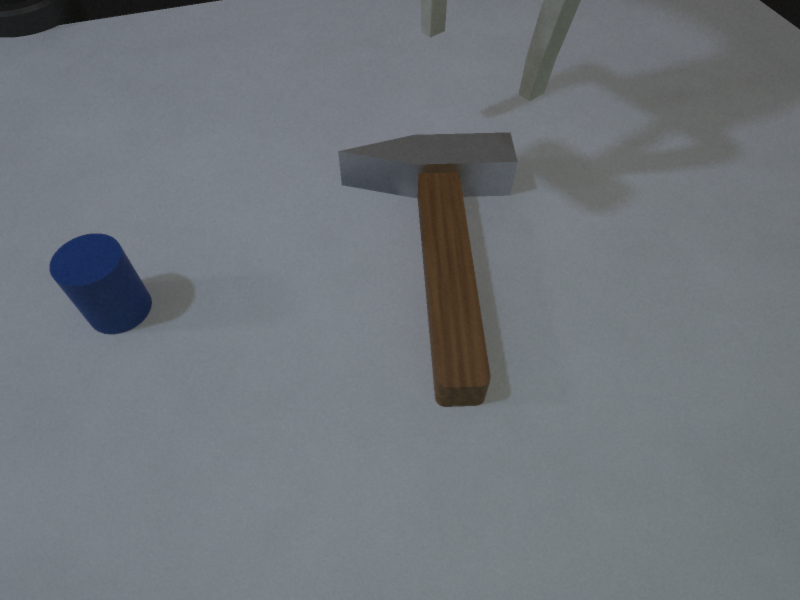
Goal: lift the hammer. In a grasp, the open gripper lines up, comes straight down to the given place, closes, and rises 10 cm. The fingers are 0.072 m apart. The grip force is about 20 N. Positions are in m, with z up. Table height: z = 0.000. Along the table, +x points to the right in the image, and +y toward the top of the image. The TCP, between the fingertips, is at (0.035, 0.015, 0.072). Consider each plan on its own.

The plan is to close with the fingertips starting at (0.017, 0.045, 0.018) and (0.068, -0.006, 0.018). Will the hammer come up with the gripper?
No.

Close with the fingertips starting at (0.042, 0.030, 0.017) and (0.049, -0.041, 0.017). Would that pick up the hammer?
Yes.

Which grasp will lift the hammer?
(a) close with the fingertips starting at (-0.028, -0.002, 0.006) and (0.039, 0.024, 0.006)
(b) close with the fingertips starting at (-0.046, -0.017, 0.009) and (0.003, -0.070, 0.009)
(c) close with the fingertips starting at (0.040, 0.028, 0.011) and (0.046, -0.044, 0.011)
(c)

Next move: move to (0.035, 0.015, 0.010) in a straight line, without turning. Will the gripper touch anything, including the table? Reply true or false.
true
